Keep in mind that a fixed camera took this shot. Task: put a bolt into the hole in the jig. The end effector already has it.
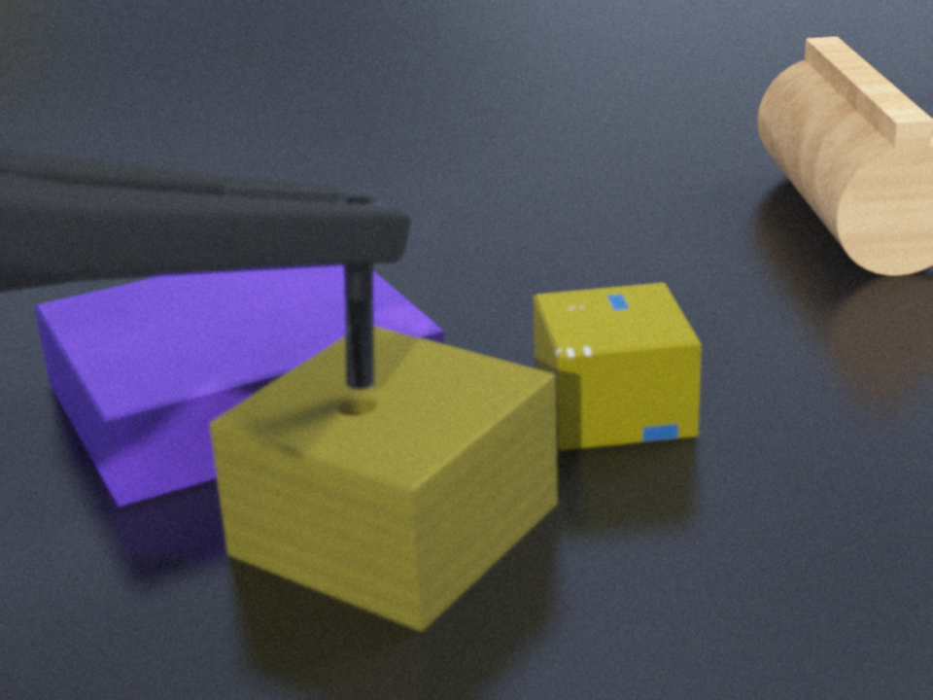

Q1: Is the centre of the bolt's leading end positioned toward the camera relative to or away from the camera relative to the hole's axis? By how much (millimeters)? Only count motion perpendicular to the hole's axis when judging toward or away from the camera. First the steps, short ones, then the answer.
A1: Tip at [360, 383], hole at [355, 404]
Gap along the axis ≈ 2.7 mm
Pushed straight in, it lands at [361, 397]
Its miss has a component of 6.3 px away from the camera
Scale that way ≈ 2.88 px/mm
Offset = 6.3 / 2.88 = 2.2 mm
=> 2.2 mm away

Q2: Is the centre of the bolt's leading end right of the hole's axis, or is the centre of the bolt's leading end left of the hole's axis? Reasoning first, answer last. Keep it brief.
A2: Tip at [360, 383], hole at [355, 404]
Gap along the axis ≈ 2.7 mm
Pushed straight in, it lands at [361, 397]
Its miss has a component of 6.8 px right
Scale that way ≈ 5.93 px/mm
Offset = 6.8 / 5.93 = 1.1 mm
=> Right

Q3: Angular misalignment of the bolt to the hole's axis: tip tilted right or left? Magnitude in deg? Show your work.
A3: Tip at [360, 383]
30 mm back along its center line: [357, 216]
If it were straight, that would be at [346, 218]
The difference has a component of 12.0 px right
At about 6.28 px/mm, that's 12.0 / 6.28 = 1.9 mm
Its back end leans asin(1.9 / 30) = 4° that way, so its tip points left
=> 4 degrees left

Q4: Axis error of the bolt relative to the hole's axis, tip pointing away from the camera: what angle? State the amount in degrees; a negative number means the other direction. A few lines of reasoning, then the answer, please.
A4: If it were straight, the bolt would be seen about 62° from end-on
It's seen about 63° from end-on
Its back end leans 63 - 62 = 1° away from the camera, so its tip points toward the camera
=> -1
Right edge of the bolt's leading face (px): [374, 383]
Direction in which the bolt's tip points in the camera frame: [-0.02, 0.90, 0.43]
